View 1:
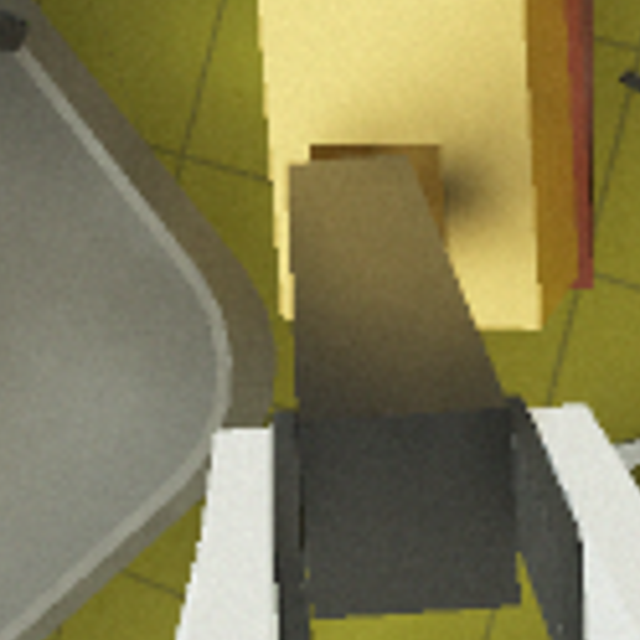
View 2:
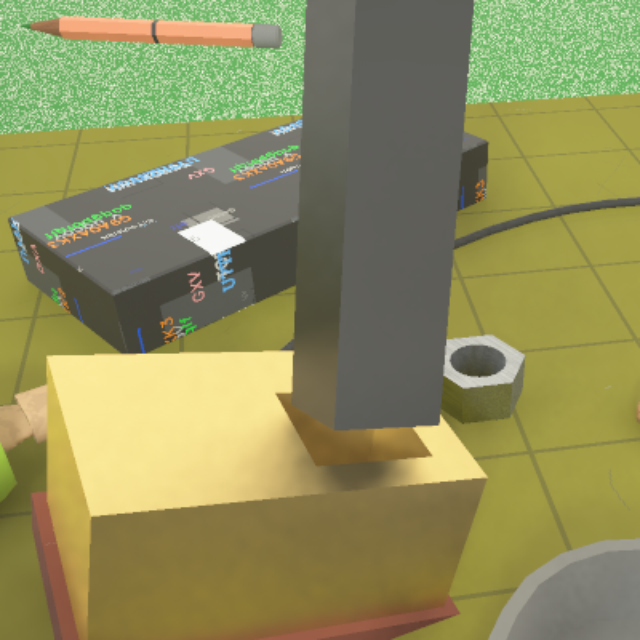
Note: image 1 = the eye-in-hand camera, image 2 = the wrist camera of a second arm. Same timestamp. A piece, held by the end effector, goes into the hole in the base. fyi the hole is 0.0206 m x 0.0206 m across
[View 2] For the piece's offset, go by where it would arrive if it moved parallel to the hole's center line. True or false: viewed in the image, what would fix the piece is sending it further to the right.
False

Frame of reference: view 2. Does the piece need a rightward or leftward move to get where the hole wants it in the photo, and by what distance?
Leftward, 1 mm
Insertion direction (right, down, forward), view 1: [0.38, -0.16, 0.91]
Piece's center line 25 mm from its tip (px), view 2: (373, 257)
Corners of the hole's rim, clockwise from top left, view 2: (275, 393), (384, 388), (433, 456), (316, 466)

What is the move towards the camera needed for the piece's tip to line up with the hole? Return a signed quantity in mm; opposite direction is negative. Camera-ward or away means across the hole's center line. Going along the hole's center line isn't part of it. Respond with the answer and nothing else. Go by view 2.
-3
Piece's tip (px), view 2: (363, 414)
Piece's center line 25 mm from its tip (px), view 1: (359, 262)
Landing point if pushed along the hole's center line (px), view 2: (359, 435)
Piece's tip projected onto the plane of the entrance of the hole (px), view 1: (359, 211)

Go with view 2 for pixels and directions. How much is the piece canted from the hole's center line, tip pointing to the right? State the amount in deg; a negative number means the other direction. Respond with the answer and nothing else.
9.3

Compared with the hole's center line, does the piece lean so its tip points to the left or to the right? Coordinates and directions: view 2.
Right
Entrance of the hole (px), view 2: (353, 424)
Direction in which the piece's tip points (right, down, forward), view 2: [-0.08, 0.96, 0.27]
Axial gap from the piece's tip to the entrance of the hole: 4 mm
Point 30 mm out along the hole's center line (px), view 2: (390, 259)

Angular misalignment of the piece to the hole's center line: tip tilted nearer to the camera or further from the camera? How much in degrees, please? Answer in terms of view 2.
19.2 degrees nearer

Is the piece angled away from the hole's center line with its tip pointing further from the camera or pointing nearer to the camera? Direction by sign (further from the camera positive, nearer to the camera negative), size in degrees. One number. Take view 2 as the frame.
-19.2
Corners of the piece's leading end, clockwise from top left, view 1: (285, 163), (407, 153), (415, 271), (294, 280)
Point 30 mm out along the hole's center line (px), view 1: (310, 265)
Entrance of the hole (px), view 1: (378, 212)
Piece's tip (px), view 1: (350, 217)
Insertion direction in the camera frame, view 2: [-0.24, 0.79, 0.56]

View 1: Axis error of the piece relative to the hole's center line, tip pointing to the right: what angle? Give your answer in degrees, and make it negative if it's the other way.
-21.3

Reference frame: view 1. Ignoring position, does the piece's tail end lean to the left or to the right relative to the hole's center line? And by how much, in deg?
21.3 degrees right
